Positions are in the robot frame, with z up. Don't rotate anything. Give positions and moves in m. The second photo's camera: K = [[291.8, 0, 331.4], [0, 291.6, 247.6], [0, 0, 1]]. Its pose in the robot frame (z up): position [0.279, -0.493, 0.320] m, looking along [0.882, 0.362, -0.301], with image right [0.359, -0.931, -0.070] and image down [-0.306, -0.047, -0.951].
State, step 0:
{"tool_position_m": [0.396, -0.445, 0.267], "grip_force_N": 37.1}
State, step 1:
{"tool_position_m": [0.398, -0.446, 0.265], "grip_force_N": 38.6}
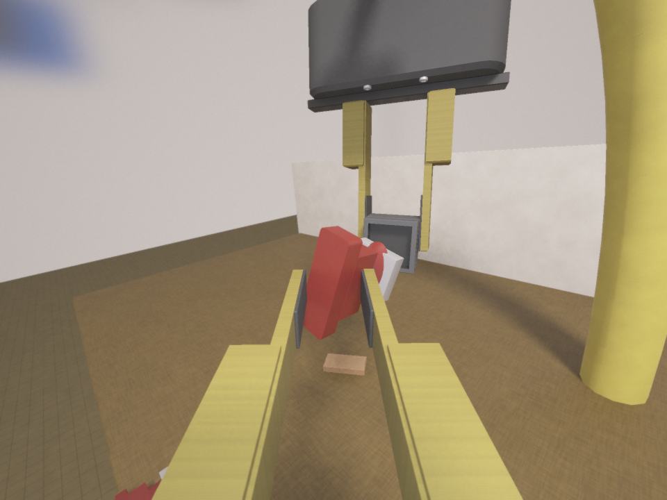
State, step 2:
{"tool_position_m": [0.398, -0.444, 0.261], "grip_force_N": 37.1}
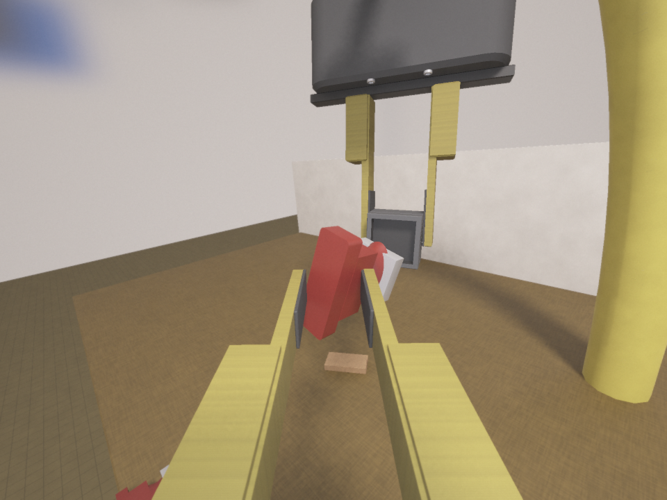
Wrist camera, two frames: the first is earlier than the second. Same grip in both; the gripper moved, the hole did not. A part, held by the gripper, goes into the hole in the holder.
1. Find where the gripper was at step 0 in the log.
[0.396, -0.445, 0.267]
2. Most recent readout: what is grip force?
37.1 N
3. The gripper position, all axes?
[0.398, -0.444, 0.261]
